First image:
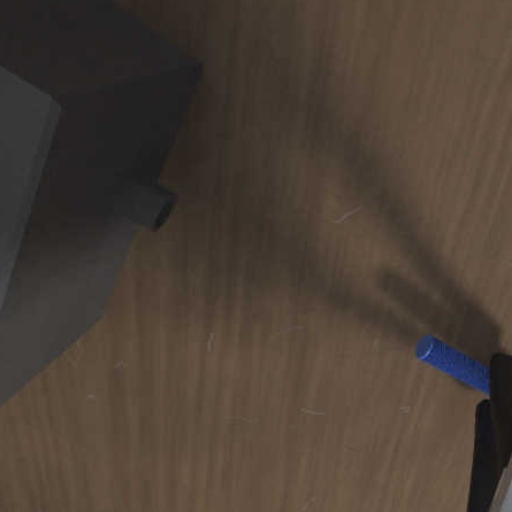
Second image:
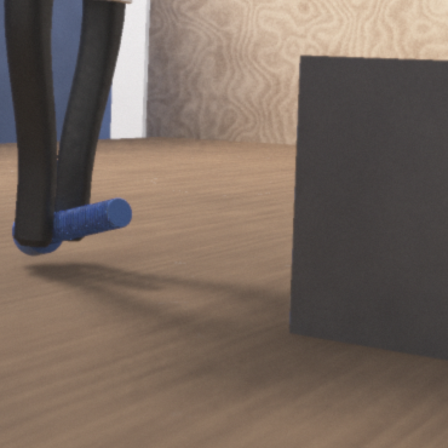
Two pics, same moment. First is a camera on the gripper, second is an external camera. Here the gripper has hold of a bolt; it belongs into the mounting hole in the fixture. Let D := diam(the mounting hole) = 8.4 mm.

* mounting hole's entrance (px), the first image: (165, 213)
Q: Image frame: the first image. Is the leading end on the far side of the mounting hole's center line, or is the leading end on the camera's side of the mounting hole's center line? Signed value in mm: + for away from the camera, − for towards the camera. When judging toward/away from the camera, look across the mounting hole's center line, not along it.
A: -0.4
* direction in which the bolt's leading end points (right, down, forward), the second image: [0.79, -0.16, -0.59]
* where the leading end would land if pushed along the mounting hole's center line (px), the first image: (173, 198)
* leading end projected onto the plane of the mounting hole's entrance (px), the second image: (338, 239)
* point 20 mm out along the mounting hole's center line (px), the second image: (282, 223)
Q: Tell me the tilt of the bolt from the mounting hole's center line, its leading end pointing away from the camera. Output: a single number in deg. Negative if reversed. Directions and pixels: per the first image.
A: -14
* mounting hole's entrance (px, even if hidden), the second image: (348, 231)
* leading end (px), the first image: (423, 346)
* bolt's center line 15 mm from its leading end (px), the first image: (462, 367)
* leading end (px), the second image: (120, 212)
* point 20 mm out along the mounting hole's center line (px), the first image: (245, 259)
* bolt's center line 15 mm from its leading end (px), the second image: (84, 221)
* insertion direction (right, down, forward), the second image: [0.85, 0.07, -0.52]
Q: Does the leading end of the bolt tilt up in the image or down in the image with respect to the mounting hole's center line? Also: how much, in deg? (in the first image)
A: 2° down
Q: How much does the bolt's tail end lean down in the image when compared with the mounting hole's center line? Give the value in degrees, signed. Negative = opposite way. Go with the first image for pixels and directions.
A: -2
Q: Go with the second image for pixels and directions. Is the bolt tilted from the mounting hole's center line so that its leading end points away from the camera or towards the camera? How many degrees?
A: 7° towards
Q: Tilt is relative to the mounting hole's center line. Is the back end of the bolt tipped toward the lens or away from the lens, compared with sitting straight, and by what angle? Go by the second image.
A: Away from the lens, 7°
